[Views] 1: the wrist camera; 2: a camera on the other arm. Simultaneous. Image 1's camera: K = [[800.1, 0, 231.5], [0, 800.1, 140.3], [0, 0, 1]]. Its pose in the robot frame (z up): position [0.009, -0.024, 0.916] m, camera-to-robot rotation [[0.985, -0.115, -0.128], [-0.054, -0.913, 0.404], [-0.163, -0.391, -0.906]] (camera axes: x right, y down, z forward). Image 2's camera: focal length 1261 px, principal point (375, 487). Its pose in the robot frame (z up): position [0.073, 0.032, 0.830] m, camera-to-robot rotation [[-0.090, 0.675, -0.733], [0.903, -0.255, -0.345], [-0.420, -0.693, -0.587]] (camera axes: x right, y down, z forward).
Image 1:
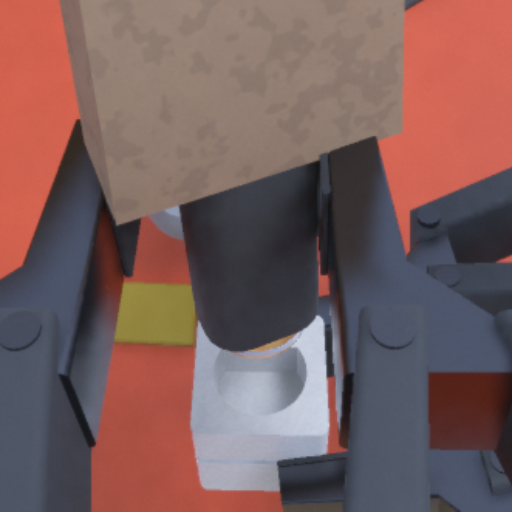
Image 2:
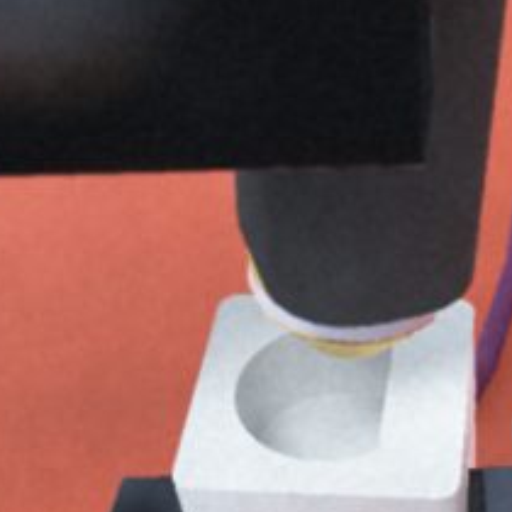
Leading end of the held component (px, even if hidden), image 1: (259, 338)
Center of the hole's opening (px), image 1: (260, 371)
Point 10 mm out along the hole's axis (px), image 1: (258, 339)
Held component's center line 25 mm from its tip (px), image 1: (250, 233)
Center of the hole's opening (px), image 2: (330, 388)
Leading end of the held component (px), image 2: (350, 328)
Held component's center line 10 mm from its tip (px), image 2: (353, 224)
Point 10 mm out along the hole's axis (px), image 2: (317, 296)
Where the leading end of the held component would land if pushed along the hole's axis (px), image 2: (357, 388)
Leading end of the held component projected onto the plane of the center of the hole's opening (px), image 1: (259, 359)
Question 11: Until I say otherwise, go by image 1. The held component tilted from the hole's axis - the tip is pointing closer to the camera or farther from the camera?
Closer
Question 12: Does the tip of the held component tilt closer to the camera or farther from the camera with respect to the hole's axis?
Closer
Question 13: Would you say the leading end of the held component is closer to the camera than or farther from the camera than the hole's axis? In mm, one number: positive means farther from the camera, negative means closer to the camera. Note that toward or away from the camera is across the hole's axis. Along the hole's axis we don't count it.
2.3
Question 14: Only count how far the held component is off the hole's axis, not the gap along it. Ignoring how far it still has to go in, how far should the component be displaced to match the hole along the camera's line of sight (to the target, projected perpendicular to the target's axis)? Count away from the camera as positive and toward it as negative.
-2.3 mm
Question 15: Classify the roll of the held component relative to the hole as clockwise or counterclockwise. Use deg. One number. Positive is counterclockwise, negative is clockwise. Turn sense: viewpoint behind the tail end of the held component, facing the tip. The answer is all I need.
24
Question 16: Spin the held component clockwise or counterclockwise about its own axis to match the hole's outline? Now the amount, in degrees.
24° clockwise
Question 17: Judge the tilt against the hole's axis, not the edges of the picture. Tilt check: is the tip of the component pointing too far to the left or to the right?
right
